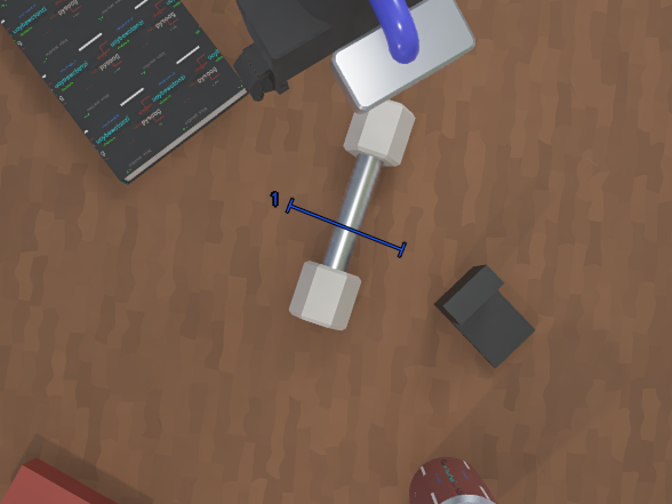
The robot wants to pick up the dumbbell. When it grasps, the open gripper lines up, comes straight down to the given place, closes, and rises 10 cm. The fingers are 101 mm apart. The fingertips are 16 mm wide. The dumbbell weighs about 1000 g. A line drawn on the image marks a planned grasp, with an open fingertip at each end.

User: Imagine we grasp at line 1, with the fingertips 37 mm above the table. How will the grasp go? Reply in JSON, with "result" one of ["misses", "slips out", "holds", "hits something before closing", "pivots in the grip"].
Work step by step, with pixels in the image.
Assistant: Open fingertips: (289, 205) and (402, 249)
Way in: clear.
Between the pads: nothing. They close 3 mm short of it.
Answer: {"result": "misses"}
